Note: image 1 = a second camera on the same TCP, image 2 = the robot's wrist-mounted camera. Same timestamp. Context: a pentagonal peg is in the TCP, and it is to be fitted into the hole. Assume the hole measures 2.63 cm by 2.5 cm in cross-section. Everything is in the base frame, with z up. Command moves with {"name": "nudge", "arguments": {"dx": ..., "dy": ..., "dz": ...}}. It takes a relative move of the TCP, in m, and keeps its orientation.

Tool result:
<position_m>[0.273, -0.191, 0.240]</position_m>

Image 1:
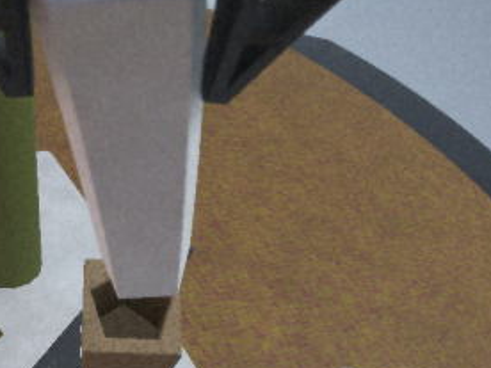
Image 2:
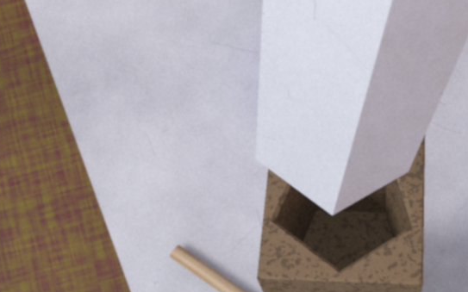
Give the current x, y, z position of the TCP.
[0.273, -0.191, 0.240]
